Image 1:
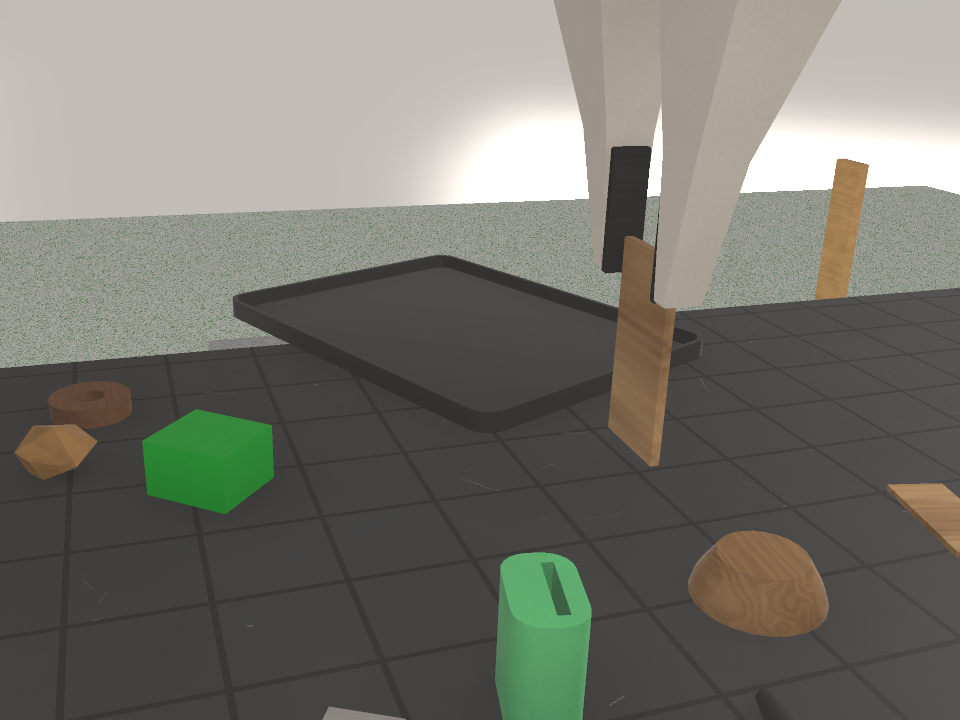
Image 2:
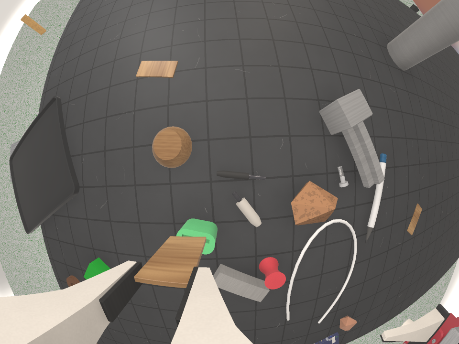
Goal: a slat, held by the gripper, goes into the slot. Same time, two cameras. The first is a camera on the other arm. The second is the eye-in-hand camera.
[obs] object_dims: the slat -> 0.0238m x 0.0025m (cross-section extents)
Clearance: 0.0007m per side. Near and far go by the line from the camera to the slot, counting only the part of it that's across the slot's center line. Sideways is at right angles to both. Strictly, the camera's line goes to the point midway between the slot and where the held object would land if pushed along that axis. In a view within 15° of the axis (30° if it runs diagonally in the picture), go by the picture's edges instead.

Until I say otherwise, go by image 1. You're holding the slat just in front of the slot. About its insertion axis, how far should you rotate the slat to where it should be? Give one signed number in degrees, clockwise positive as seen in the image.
+12°
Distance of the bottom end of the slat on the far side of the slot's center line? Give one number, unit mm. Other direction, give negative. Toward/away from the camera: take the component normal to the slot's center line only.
4.4
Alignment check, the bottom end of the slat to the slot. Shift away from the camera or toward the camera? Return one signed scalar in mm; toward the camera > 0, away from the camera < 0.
4.4
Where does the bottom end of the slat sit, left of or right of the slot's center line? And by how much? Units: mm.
right, 16.8 mm
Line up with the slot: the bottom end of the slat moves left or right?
left
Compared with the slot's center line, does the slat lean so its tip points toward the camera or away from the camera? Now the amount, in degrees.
0°
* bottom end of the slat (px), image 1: (632,446)
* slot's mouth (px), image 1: (555,587)
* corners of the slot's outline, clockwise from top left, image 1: (540,562), (553,562), (571,614), (557,615)
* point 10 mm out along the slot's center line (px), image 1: (557,555)
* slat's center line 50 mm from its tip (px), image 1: (651,256)
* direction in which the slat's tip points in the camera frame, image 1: [-0.04, 0.94, 0.35]
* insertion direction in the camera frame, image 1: [-0.04, 0.94, 0.35]
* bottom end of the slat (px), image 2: (188,238)
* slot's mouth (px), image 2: (195,239)
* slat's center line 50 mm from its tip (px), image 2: (162,280)
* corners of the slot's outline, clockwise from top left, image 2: (182,234), (209,239), (209,243), (181,238)
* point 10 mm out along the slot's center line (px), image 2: (193,243)
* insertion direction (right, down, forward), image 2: [0.01, 0.01, 1.00]
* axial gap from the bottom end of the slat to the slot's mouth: 41.8 mm
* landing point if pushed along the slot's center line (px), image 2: (198,221)
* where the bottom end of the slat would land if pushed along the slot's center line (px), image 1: (618,585)
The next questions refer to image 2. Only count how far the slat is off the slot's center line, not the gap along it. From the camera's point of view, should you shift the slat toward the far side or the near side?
The far side
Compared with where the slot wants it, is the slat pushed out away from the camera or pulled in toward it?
Pulled in
